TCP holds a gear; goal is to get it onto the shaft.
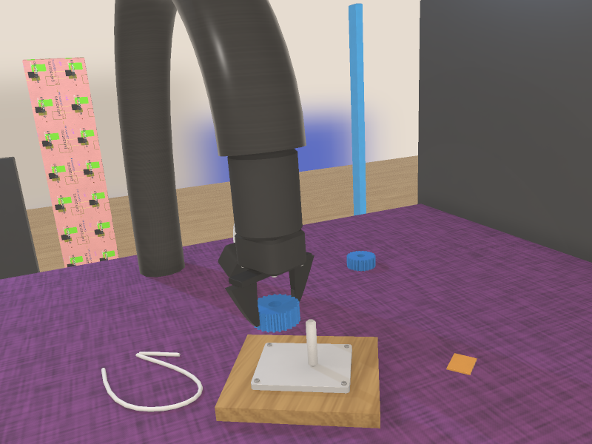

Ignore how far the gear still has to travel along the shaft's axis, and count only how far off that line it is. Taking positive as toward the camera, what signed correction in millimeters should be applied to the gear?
-12.5 mm

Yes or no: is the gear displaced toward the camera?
Yes

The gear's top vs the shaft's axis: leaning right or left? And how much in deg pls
left, 0.5 degrees

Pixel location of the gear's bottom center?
(276, 320)

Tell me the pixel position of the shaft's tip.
(310, 320)

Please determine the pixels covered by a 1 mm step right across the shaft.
1.0

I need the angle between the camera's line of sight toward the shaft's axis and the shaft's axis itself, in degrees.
62.0 degrees

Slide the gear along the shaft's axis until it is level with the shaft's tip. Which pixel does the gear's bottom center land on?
(277, 329)

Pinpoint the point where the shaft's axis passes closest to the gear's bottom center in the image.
(310, 312)
